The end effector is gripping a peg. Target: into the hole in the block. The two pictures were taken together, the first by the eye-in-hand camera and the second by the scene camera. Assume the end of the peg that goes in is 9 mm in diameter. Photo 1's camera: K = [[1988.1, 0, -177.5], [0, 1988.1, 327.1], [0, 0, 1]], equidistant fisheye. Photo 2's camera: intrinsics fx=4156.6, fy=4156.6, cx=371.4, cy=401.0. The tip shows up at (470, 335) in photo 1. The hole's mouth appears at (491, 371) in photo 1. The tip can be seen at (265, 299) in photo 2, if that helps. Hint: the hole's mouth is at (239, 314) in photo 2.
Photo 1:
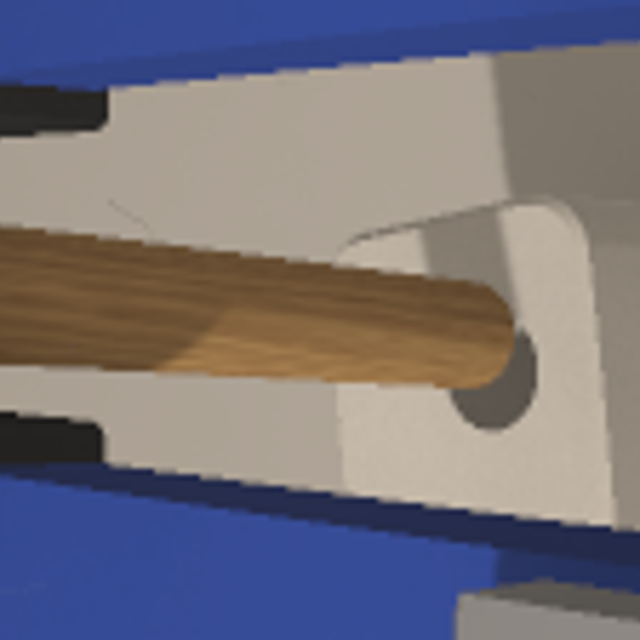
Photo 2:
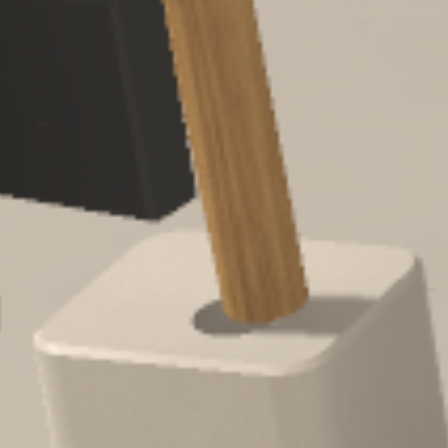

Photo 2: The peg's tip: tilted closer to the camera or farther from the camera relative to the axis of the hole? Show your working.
If it were straight, the peg would be seen about 66° from end-on
It's seen about 59° from end-on
Its back end leans 66 - 59 = 7° closer to the camera, so its tip points farther from the camera
Answer: farther
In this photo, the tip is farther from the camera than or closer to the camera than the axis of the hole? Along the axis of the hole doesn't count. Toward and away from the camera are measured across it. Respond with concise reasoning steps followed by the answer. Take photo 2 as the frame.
Photo 2: tip at (265, 299), hole at (239, 314)
Photo 1: tip at (470, 335), hole at (491, 371)
Let g be the gap along the axis, d the offset away from photo 2's camera, and s the offset to the right in photo 2
s ≈ 2.9 mm
In photo 2 it looks 1.0 mm out along the axis: 0.91 g + 0.41 d = 1.0
In photo 1 it looks -3.1 mm across the axis (down is positive): 0.61 d - 0.79 s = -3.1
Solving: g = 1.7 mm, d = -1.3 mm
Answer: closer
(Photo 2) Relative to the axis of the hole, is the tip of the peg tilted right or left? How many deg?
1 deg right
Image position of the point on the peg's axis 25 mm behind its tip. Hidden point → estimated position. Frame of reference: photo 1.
(288, 319)
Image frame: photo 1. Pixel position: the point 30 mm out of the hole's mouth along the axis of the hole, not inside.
(241, 379)
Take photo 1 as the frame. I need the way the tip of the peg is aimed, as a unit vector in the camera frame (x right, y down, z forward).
[0.79, 0.05, 0.61]
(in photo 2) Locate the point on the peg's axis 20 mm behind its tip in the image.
(233, 134)
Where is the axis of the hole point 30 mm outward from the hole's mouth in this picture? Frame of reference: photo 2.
(194, 49)
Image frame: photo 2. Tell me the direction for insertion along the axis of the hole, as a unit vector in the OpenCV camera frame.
[0.14, 0.89, 0.44]
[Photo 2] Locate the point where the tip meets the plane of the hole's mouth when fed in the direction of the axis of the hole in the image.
(268, 314)
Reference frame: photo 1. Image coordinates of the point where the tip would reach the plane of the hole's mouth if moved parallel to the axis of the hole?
(482, 335)
